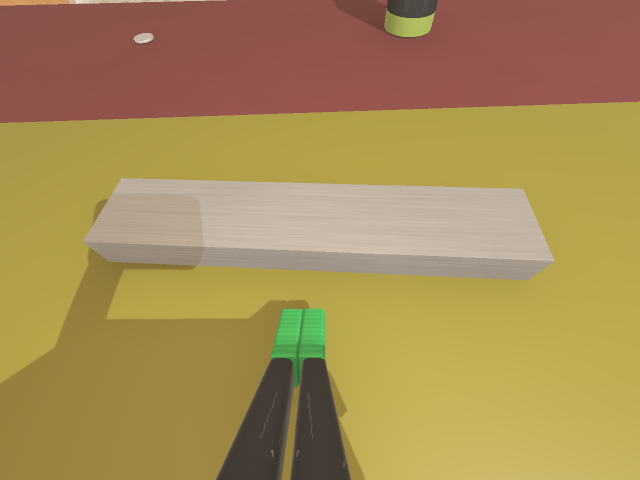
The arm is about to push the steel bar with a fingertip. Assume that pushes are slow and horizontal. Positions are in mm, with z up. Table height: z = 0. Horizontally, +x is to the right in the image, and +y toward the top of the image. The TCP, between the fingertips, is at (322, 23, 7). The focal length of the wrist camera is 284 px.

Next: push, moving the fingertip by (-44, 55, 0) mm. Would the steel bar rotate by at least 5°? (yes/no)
yes

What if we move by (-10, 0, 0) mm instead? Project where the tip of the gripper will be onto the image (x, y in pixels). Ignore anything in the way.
(280, 322)

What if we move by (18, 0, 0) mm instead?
(348, 322)
